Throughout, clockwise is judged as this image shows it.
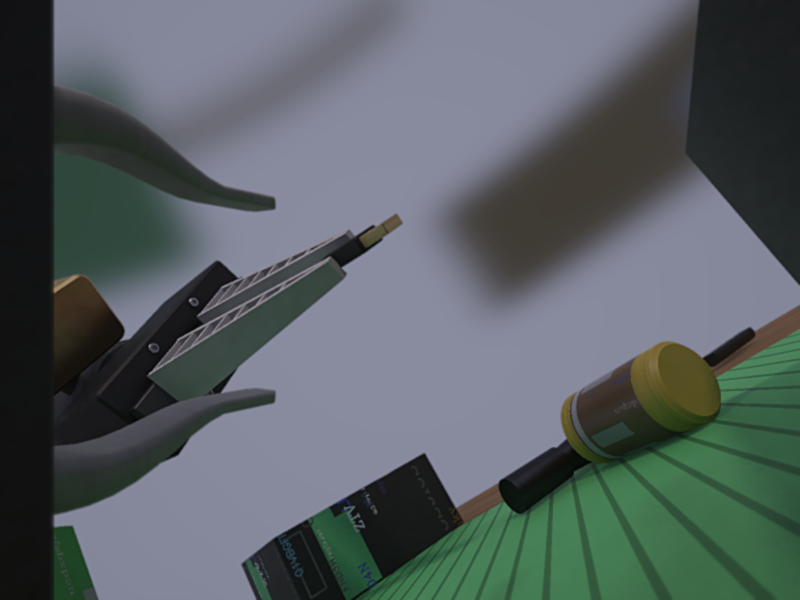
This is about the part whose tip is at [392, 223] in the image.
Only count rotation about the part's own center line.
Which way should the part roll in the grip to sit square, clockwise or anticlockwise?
Anticlockwise
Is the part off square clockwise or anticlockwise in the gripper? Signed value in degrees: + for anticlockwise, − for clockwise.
-16
